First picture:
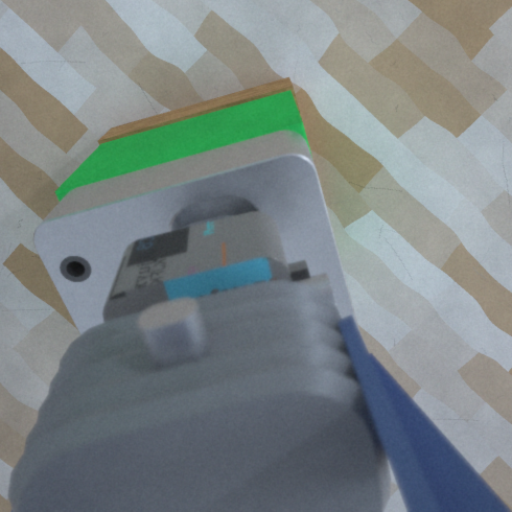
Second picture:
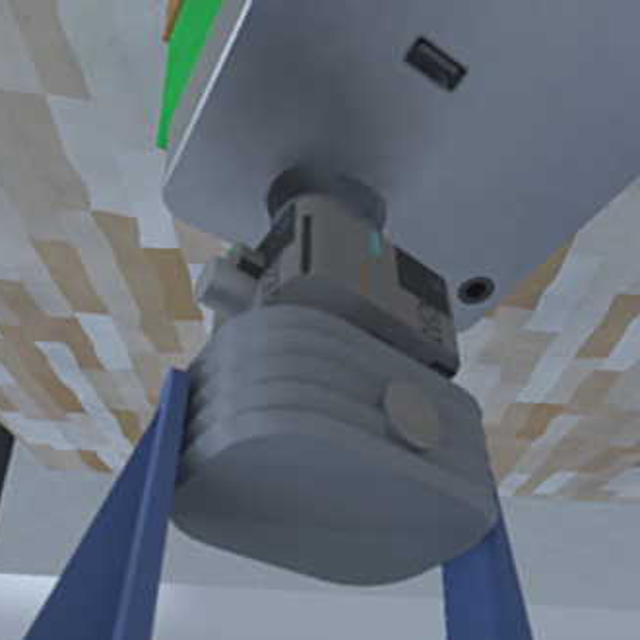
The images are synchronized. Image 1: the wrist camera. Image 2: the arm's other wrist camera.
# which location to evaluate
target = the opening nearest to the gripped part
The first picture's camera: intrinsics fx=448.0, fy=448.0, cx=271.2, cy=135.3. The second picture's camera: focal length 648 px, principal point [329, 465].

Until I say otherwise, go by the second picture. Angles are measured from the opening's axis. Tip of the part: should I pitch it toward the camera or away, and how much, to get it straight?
Toward, 3°
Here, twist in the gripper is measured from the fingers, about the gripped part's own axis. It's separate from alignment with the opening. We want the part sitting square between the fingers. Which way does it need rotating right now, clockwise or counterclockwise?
It needs rotating counterclockwise, by 11°.
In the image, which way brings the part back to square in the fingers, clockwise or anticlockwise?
anticlockwise
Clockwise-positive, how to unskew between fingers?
-11°
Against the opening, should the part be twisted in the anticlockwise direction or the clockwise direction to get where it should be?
anticlockwise
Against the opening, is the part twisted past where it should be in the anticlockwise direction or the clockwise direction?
clockwise
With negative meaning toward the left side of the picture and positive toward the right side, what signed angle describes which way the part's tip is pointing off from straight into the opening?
+4°
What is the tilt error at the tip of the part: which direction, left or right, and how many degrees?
Right, 4°
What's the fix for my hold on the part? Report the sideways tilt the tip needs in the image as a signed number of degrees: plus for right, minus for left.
-4°
